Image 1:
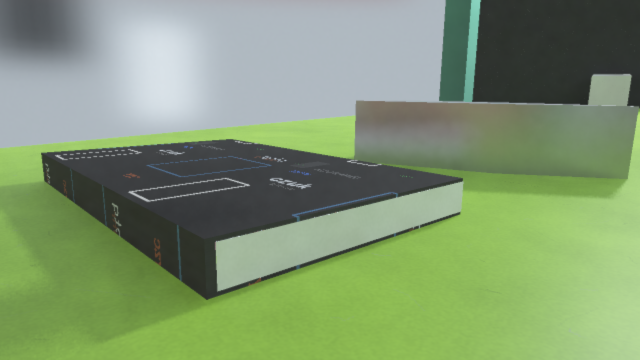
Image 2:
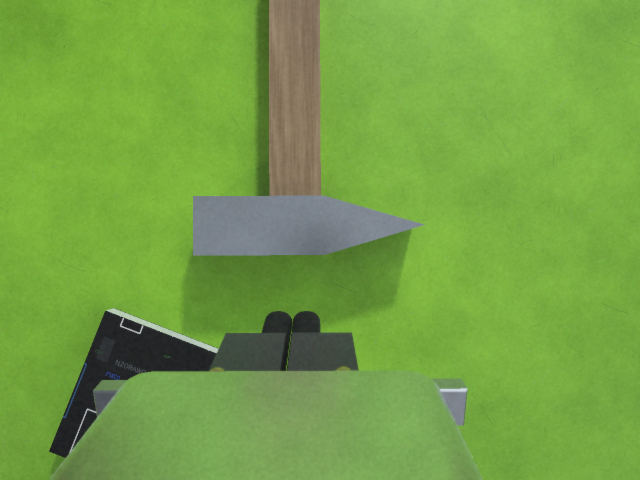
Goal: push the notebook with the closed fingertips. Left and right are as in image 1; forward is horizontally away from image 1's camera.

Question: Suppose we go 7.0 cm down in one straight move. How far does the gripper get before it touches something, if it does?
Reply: All the way
